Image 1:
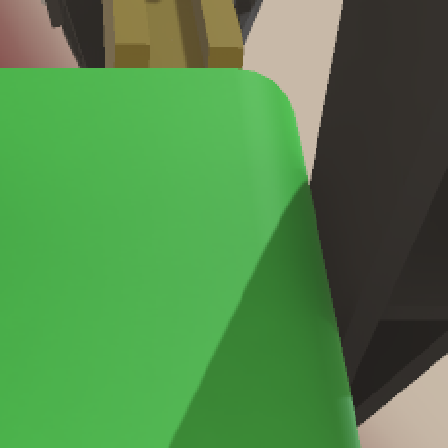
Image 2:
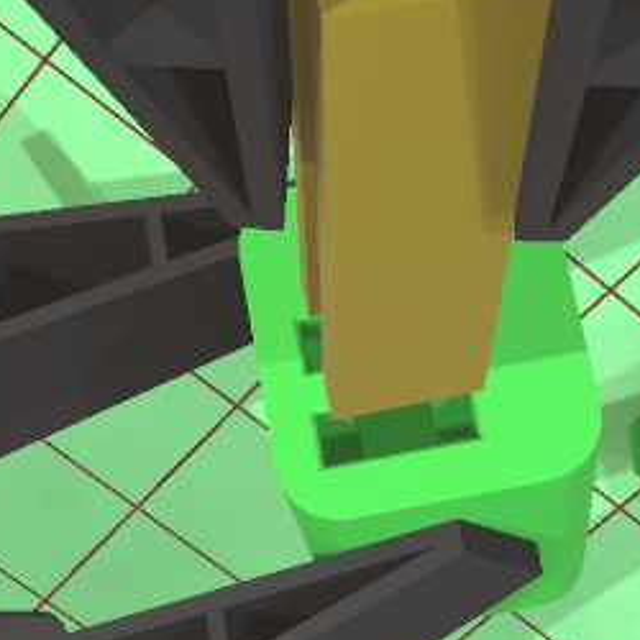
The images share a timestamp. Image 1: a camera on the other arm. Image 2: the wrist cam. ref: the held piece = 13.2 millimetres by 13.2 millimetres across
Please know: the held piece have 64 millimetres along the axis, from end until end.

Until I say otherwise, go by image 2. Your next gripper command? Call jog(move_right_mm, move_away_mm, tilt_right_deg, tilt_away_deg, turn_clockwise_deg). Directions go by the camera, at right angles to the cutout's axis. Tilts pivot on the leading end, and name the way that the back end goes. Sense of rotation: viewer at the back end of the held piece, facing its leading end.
jog(-1.1, 2.9, -5, -1, 2)

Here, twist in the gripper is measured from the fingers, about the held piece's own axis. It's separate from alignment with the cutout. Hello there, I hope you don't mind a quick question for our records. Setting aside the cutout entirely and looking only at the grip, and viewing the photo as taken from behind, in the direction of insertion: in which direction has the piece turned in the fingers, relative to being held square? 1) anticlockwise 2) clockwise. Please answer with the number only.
1

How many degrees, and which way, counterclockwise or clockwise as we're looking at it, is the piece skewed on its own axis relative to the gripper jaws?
14.9 degrees counterclockwise
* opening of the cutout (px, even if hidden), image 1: (152, 189)
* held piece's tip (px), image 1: (175, 108)
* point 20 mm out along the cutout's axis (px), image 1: (148, 93)
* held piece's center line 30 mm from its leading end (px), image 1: (162, 14)
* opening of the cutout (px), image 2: (387, 377)
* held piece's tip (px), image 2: (391, 334)
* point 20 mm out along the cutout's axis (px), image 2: (371, 301)
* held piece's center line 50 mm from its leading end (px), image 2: (408, 29)
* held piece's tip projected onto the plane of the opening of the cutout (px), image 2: (404, 402)
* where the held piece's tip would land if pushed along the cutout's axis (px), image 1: (182, 200)

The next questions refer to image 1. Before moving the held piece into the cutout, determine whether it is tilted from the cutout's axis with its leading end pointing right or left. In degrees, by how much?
right, 1.4 degrees
